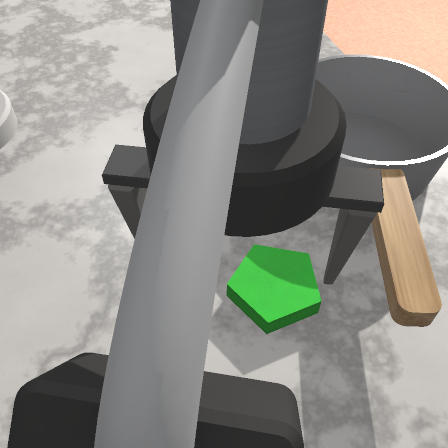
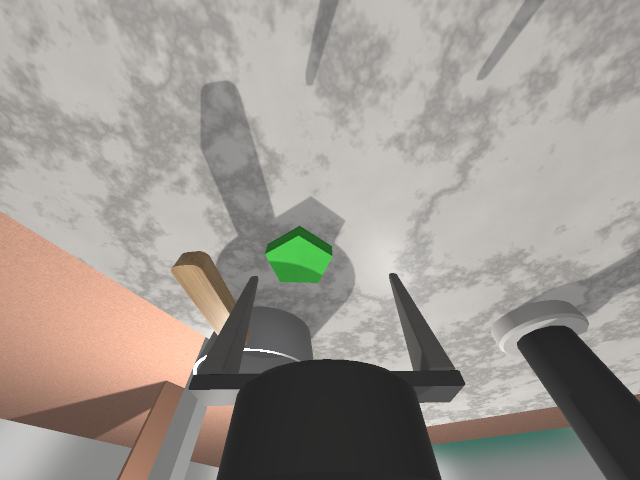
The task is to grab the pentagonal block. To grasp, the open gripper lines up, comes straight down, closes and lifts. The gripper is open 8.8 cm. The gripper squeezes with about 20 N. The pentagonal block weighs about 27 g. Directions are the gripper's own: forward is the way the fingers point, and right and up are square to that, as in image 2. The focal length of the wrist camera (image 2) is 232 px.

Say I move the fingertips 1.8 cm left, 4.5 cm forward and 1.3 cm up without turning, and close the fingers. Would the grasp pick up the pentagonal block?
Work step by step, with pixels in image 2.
Open fingertips: (243, 225) and (354, 223)
Their height above the table: 0.8 cm
Way in: clear.
Between the pads: nothing. They close 0.4 cm to the side of it.
Answer: No

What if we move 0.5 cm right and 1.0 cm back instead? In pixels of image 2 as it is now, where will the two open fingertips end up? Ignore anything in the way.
(262, 289) and (399, 286)

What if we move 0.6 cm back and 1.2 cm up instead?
(252, 271) and (394, 268)

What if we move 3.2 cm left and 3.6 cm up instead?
(191, 236) and (342, 232)
